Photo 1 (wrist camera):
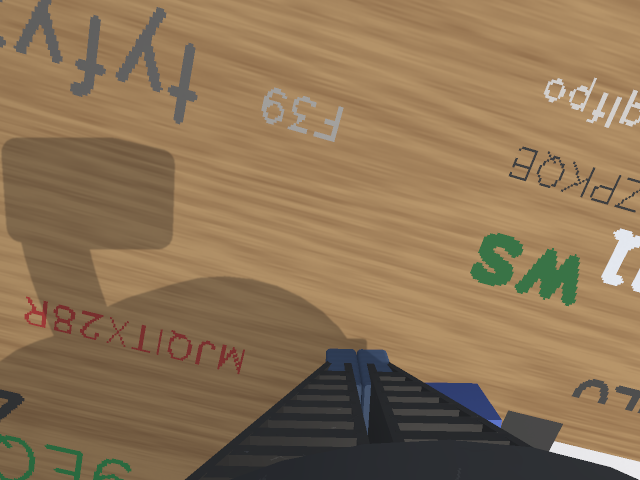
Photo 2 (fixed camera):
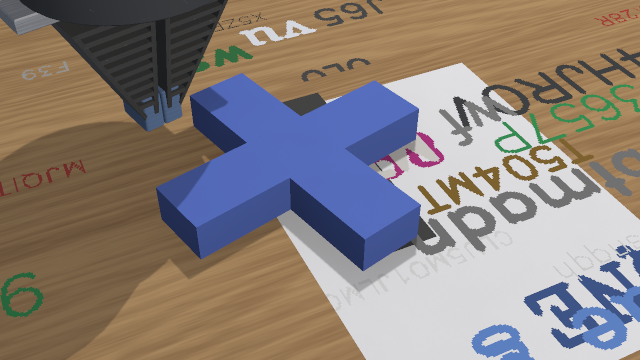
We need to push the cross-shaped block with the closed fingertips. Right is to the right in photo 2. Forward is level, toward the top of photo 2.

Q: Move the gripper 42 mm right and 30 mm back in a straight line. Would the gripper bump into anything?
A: Yes.
